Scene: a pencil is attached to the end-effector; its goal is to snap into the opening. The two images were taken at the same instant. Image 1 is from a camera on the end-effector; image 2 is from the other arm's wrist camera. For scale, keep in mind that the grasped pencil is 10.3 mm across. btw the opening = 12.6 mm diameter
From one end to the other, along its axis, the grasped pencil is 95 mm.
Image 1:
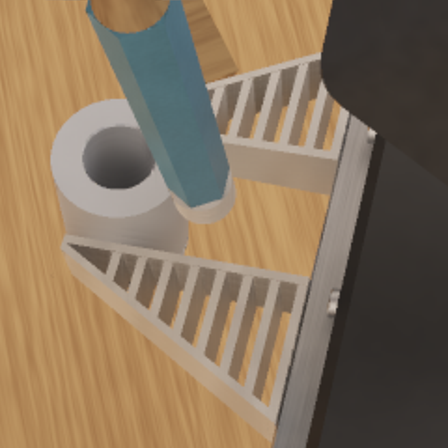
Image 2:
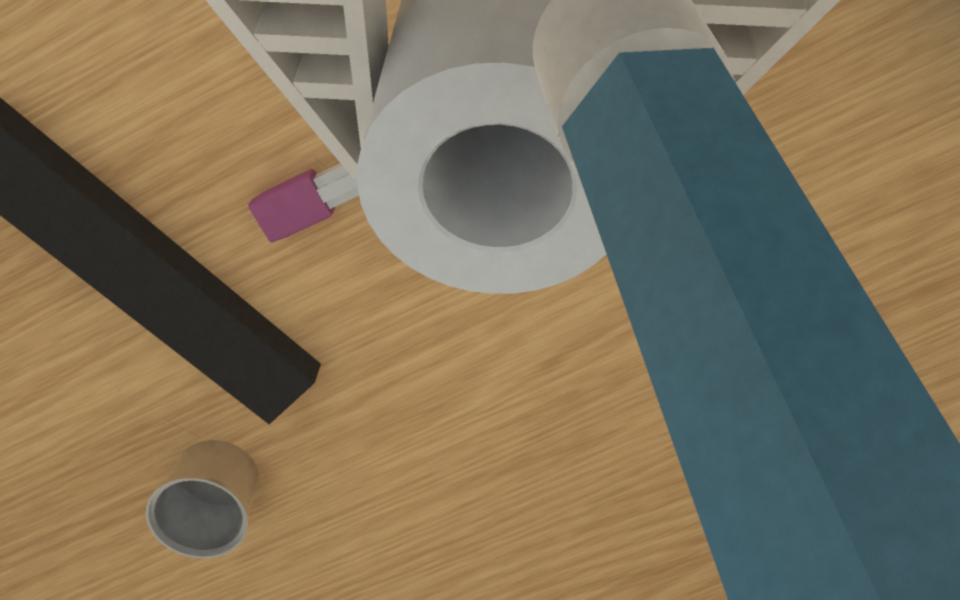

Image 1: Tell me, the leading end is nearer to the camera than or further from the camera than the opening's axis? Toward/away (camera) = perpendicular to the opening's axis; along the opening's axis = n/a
nearer
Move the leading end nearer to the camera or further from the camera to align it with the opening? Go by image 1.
further
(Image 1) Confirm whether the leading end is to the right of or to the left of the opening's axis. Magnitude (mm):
14.1 mm right
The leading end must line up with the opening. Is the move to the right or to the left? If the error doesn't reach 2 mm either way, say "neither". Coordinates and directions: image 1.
left
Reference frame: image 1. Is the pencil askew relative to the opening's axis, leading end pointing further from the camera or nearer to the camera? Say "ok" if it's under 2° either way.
further
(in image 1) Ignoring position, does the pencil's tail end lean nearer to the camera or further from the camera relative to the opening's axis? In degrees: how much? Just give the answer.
9° nearer
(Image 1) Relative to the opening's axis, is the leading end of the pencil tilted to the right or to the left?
right
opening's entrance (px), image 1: x=118, y=156
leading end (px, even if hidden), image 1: x=205, y=196
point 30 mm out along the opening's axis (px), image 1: x=105, y=57
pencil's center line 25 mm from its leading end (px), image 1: x=185, y=143
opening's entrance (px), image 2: x=497, y=192
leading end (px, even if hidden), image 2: x=608, y=32
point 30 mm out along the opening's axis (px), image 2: x=480, y=506
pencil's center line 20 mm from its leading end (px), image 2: x=712, y=251
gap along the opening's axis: 5.5 mm
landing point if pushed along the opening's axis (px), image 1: x=205, y=211
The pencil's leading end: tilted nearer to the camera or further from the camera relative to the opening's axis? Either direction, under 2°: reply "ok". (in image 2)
nearer
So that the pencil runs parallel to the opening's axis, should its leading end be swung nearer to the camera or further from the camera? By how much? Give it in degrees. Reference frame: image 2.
5° further
